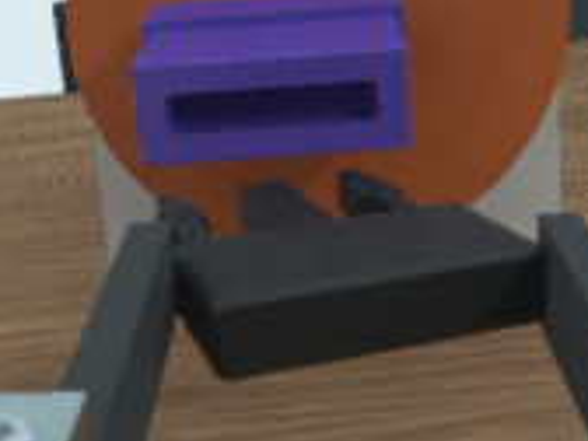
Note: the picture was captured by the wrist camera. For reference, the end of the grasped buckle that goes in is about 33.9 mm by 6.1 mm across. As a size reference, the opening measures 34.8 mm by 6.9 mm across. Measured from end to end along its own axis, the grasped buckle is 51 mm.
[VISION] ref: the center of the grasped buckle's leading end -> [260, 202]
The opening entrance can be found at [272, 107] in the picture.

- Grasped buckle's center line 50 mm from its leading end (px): [388, 311]
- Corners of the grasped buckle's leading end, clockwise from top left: [153, 196], [358, 168], [360, 207], [157, 238]
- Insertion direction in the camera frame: [0.00, -0.27, 0.96]
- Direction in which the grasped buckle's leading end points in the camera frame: [-0.30, -0.17, 0.94]
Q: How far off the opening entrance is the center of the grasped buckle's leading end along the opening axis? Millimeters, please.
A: Unclear from nearly end-on: roughly 19 to 38 mm. A side view would settle it.
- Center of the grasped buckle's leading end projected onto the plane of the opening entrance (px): [266, 152]
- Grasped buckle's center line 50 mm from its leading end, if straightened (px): [241, 363]
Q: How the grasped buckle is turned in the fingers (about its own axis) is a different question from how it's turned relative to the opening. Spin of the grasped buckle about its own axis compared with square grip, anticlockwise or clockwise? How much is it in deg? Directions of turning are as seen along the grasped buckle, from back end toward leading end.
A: Anticlockwise, 3°
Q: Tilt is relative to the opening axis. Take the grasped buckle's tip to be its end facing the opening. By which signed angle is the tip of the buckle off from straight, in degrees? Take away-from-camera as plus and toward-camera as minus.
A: +8°
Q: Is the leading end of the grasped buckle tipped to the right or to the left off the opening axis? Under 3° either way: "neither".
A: Left
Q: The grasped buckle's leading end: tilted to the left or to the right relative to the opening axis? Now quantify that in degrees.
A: Left, 17°
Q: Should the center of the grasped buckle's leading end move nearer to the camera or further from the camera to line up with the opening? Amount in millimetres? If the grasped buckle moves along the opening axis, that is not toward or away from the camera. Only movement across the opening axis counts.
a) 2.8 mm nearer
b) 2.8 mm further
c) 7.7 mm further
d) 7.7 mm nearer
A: d
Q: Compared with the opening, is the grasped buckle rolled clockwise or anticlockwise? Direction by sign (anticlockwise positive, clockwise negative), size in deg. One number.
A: -1
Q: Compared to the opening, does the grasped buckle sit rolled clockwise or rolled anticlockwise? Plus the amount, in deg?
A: Clockwise, 1°
